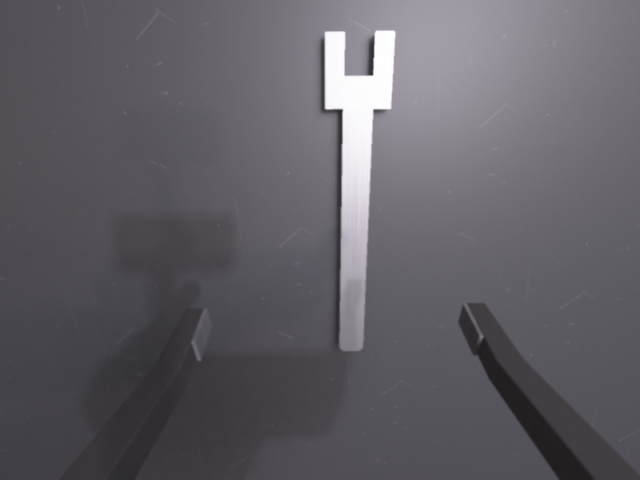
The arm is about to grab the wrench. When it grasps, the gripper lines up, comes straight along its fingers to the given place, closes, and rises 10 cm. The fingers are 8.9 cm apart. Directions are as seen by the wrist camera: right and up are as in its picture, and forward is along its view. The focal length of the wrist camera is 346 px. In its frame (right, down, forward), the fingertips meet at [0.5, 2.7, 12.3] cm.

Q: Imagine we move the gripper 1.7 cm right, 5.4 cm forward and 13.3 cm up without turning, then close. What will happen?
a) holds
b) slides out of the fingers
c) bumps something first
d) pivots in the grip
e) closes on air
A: e

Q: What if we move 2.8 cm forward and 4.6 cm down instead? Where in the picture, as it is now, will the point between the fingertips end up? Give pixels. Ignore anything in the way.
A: [332, 407]

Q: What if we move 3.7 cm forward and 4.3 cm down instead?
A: [331, 390]

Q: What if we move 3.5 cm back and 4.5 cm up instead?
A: [340, 168]

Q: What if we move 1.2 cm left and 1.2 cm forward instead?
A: [302, 308]
